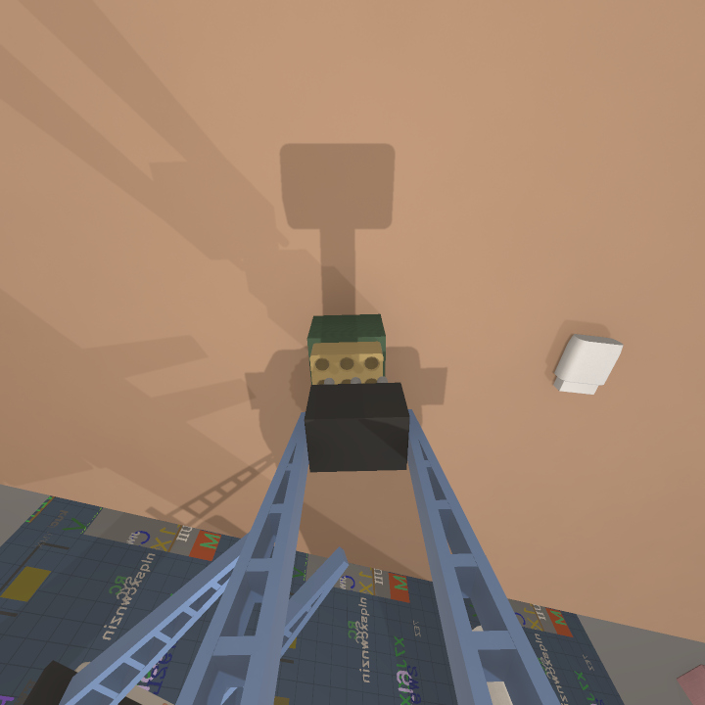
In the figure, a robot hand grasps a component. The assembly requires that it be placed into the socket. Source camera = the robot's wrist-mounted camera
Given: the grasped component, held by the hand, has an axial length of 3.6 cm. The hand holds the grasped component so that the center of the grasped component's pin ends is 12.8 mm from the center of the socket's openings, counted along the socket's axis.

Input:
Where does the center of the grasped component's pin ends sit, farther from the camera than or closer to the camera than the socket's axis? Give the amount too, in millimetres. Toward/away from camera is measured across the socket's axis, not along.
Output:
Farther, 1.8 mm
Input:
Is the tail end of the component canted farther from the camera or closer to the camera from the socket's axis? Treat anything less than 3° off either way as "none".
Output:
none
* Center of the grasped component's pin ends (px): (356, 392)
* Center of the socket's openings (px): (347, 375)
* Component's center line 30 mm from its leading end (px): (357, 436)
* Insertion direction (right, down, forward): [-0.01, -0.44, 0.90]
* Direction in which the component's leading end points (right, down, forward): [-0.01, -0.44, 0.90]
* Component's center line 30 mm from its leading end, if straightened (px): (357, 436)
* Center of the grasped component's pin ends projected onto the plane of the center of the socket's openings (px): (355, 378)
